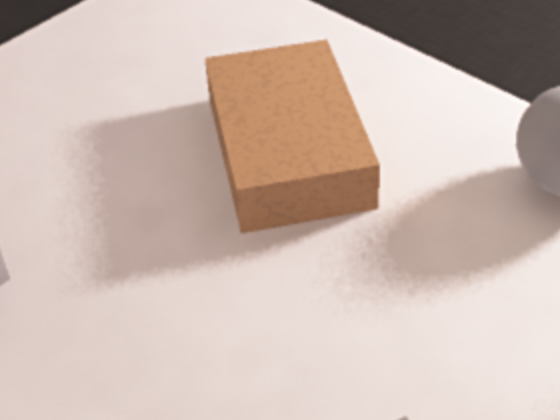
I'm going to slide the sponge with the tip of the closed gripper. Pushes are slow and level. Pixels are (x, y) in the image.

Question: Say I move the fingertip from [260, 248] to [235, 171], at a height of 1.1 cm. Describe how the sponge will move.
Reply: It slides, and turns clockwise by about 20° (seen from above).
